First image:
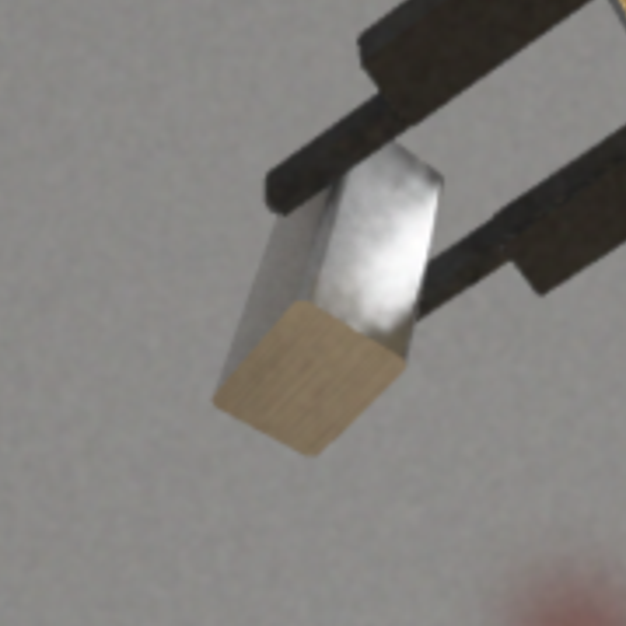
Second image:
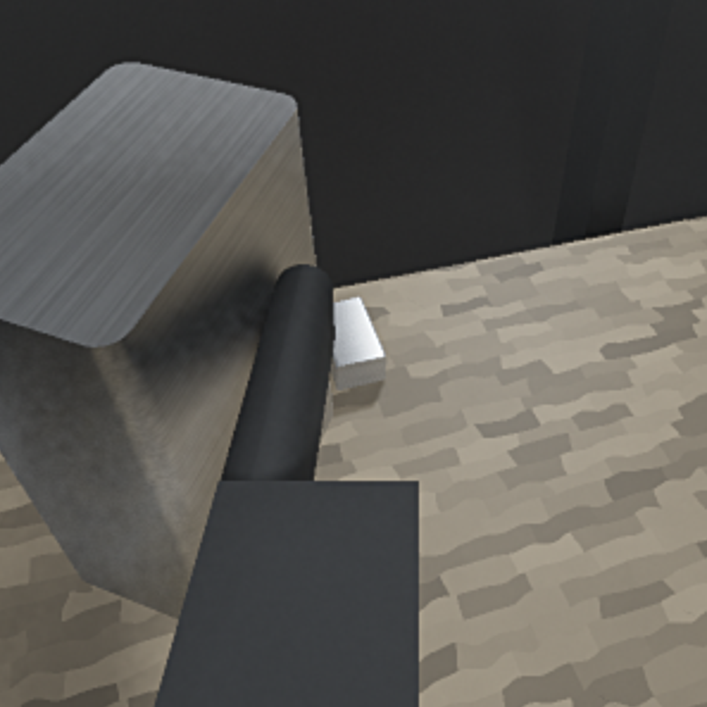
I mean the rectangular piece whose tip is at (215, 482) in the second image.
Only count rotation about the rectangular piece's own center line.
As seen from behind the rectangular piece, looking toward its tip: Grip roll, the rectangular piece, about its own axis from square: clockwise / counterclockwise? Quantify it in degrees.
clockwise, 19°

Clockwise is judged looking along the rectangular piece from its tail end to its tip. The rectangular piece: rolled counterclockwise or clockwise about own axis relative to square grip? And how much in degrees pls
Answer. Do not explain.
clockwise, 19°

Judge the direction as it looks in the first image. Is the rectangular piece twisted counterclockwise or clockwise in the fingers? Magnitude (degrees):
counterclockwise, 19°
